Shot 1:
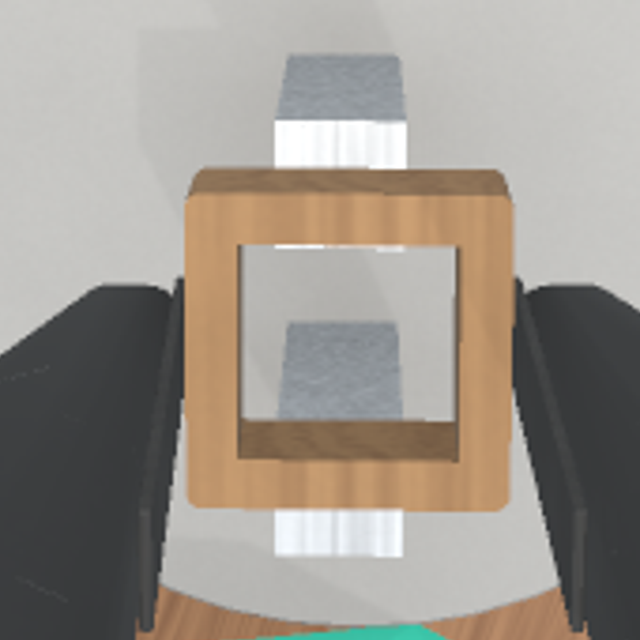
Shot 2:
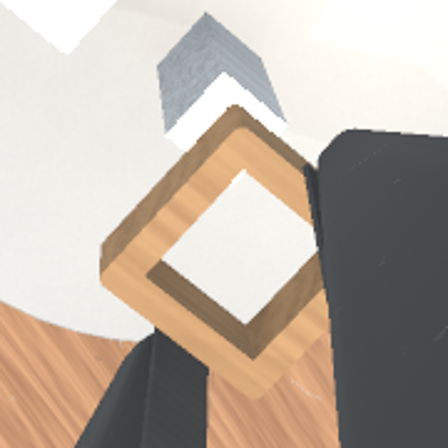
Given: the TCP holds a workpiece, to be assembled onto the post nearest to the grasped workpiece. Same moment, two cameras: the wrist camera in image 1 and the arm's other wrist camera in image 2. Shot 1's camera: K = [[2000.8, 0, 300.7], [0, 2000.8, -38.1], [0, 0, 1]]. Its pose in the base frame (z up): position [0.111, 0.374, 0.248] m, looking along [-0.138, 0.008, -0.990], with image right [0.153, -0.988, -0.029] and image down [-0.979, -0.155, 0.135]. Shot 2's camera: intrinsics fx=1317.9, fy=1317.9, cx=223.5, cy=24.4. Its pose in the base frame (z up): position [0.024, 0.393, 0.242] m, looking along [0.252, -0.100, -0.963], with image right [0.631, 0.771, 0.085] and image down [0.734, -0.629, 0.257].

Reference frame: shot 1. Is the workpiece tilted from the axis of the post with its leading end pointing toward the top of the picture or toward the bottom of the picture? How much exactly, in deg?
0°
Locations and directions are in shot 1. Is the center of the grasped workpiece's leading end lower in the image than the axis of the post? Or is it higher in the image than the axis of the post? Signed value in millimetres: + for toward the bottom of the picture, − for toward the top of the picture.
1
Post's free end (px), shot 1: (340, 185)
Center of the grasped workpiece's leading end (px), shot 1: (348, 318)
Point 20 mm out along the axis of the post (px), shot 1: (337, 256)
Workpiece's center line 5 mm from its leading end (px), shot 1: (348, 343)
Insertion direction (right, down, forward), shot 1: [0.03, -0.13, 0.99]
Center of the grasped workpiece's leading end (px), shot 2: (241, 236)
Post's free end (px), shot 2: (226, 130)
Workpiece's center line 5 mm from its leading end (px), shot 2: (246, 258)
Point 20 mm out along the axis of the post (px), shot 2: (243, 194)
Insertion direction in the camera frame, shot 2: [-0.09, -0.26, 0.96]
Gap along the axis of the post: 31 mm
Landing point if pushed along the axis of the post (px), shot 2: (216, 130)
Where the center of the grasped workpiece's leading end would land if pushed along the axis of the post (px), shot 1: (350, 198)
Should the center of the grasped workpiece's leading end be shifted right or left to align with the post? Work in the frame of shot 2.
Right
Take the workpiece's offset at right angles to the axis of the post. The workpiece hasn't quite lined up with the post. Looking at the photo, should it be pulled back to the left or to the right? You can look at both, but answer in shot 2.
It should be pulled back to the right.
